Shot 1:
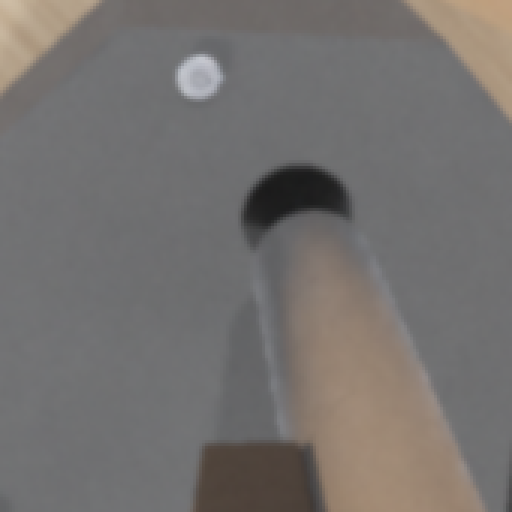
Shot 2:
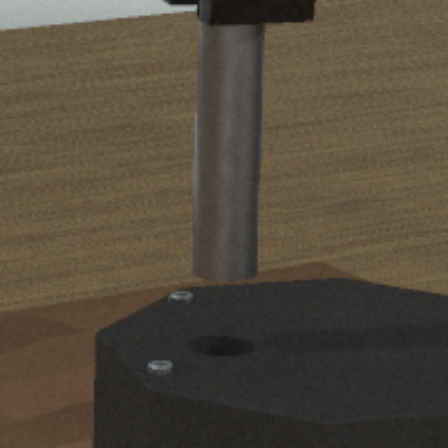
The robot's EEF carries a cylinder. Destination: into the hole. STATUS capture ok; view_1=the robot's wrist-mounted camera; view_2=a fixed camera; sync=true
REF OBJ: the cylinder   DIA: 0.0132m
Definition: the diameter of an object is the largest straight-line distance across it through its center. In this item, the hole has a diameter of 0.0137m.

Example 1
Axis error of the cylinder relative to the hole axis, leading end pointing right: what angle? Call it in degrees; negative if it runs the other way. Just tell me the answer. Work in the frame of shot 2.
0

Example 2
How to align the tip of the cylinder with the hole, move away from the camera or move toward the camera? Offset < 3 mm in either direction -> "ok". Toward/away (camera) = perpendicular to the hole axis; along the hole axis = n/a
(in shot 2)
ok
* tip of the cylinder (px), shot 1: (312, 268)
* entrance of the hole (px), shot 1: (297, 218)
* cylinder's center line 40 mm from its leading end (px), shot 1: (371, 462)
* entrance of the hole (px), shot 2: (220, 346)
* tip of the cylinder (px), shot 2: (224, 272)
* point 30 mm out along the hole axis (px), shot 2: (225, 201)
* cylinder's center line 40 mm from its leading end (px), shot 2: (229, 77)
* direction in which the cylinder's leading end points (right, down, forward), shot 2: [-0.02, 0.97, 0.22]
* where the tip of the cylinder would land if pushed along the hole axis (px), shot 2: (221, 345)
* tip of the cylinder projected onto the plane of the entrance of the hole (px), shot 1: (297, 219)
